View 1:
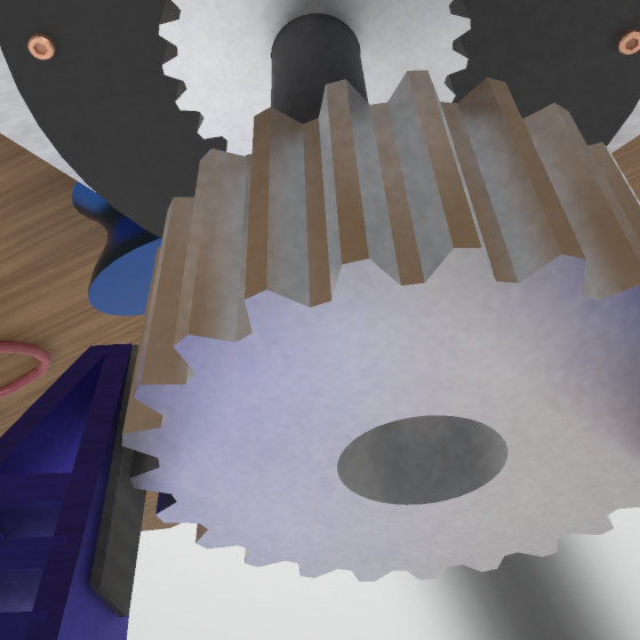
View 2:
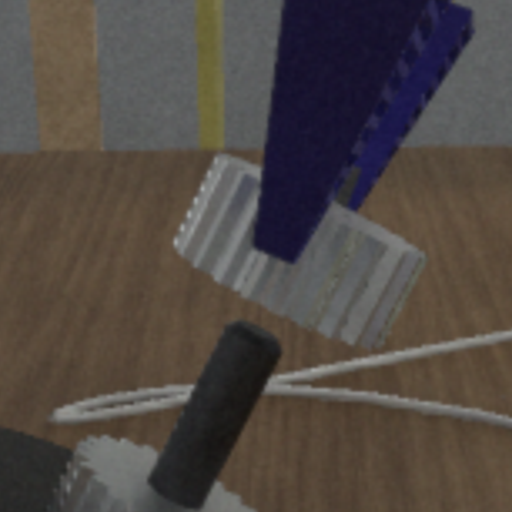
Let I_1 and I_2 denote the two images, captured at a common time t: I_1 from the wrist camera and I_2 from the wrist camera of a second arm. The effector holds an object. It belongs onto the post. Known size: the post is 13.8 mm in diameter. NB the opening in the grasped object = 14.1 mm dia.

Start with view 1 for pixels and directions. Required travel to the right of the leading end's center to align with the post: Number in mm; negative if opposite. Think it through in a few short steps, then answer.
Leading end at [393, 283], post at [328, 228]
Gap along the axis ≈ 9.8 mm
Pushed straight on, it lands at [383, 222]
Its miss has a component of 55.0 px to the right
Scale that way ≈ 8.74 px/mm
Offset = 55.0 / 8.74 = 6.3 mm
Answer: -6.3
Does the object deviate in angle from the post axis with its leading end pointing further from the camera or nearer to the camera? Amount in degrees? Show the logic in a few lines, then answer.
Leading end at [393, 283]
20 mm back along its center line: [420, 452]
If it were straight, that would be at [420, 452]
The difference has a component of 0.0 px further from the camera
At about 6.25 px/mm, that's 0.0 / 6.25 = 0.0 mm
Its tail end leans asin(0.0 / 20) = 0° that way
Answer: 0°
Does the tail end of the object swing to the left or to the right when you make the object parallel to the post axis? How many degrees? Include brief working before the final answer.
Leading end at [393, 283]
20 mm back along its center line: [420, 452]
If it were straight, that would be at [420, 452]
The difference has a component of 0.0 px to the left
At about 11.98 px/mm, that's 0.0 / 11.98 = 0.0 mm
Its tail end leans asin(0.0 / 20) = 0° that way
Answer: 0°
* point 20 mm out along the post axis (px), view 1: [338, 367]
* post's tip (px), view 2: [258, 330]
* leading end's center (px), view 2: [276, 293]
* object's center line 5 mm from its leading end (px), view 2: [287, 272]
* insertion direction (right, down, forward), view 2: [-0.43, 0.88, 0.20]
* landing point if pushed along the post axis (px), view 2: [255, 334]
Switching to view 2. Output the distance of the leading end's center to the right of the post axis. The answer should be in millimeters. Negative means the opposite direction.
-0.2
